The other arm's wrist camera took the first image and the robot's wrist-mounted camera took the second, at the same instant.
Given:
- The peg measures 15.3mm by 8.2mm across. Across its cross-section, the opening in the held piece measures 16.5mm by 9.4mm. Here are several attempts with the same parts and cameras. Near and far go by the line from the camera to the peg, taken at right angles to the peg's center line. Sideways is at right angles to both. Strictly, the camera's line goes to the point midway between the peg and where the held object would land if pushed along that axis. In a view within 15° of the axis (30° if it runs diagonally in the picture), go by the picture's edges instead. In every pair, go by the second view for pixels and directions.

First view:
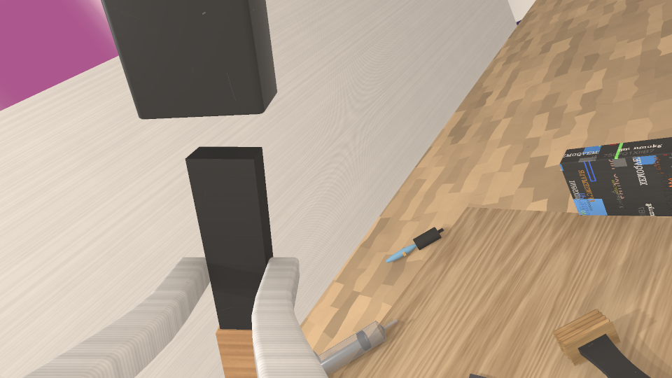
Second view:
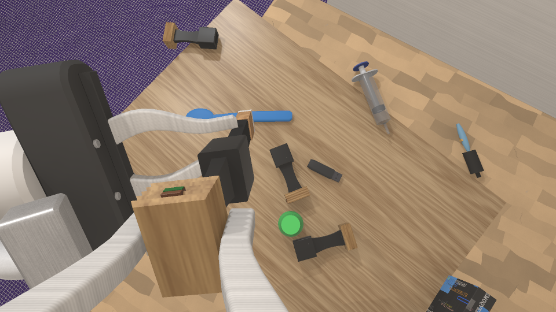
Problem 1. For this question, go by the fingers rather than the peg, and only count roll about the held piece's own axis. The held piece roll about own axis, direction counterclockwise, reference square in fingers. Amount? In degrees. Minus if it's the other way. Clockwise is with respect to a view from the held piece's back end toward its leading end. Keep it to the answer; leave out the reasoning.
+8
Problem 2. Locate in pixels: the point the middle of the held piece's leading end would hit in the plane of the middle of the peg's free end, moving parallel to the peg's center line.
[236, 152]

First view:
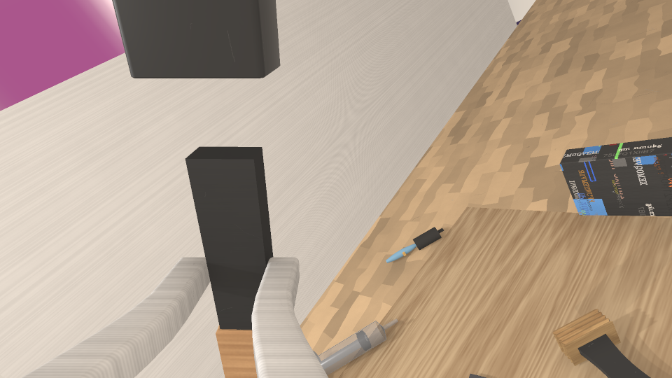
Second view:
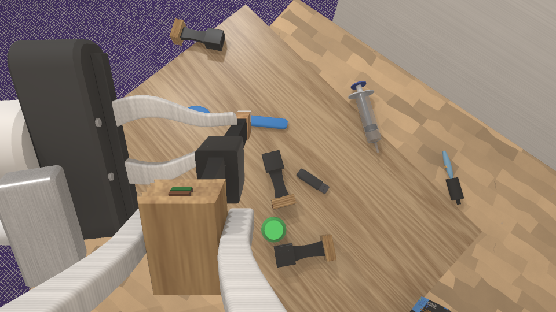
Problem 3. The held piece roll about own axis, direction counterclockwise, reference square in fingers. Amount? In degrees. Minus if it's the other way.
0
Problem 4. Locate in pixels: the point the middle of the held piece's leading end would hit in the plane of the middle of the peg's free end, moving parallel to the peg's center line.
[231, 149]

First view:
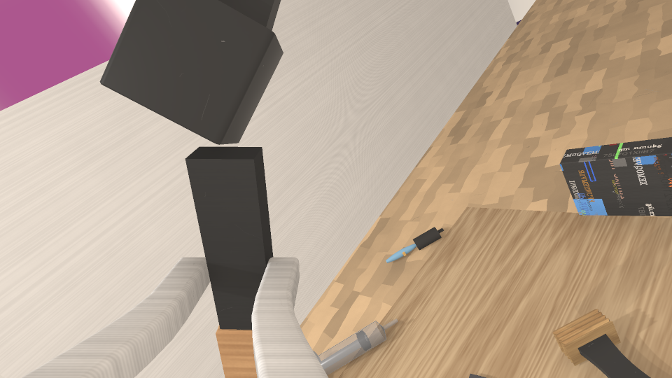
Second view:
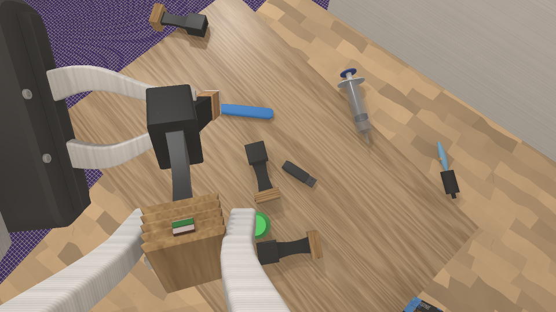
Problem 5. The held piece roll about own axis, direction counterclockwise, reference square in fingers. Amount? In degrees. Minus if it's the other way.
-5
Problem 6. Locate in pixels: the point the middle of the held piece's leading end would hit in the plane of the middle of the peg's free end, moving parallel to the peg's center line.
[178, 106]

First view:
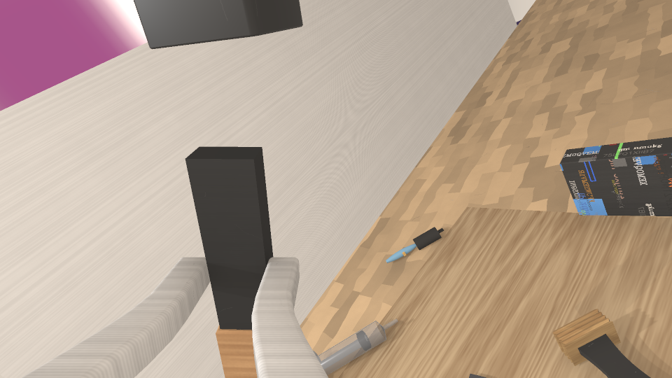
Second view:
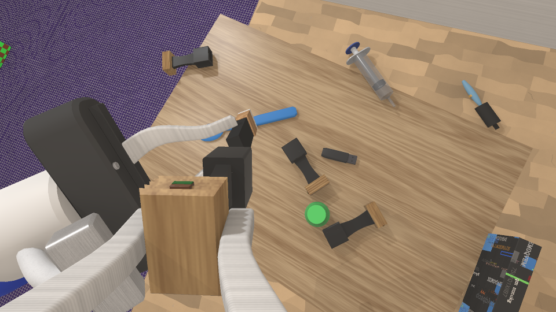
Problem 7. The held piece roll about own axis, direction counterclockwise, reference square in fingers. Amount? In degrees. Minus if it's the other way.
0
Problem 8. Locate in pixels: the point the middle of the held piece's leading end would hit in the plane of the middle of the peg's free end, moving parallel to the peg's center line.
[239, 155]

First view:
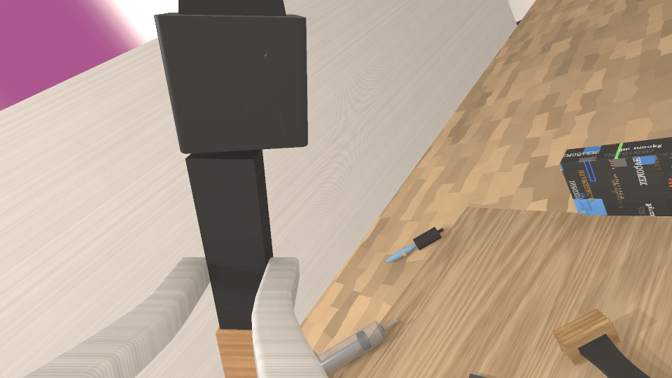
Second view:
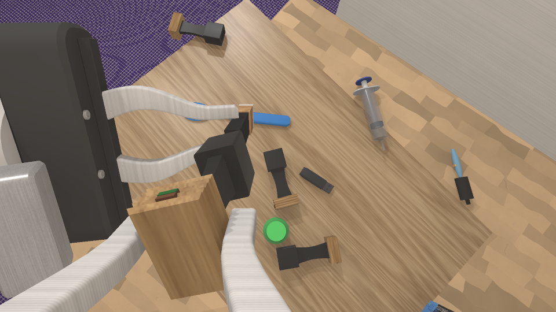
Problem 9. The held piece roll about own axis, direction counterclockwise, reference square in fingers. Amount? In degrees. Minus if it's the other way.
+15
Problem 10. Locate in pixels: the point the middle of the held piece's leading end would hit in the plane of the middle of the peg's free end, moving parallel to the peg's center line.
[232, 154]

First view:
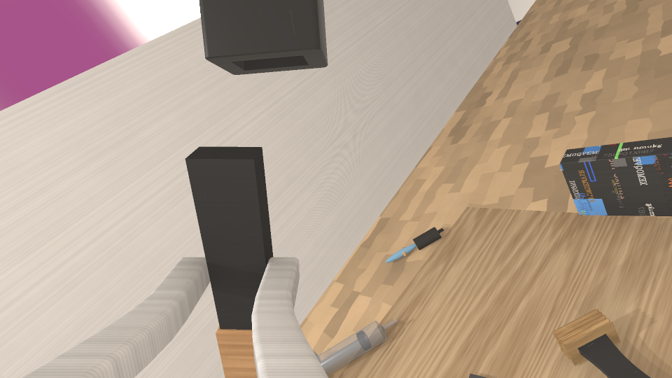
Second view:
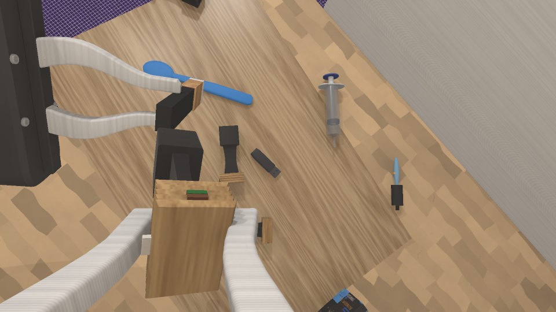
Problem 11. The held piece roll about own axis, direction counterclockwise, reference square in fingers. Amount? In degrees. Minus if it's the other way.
-14
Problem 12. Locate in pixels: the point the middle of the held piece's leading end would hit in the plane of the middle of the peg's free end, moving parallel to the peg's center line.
[184, 140]
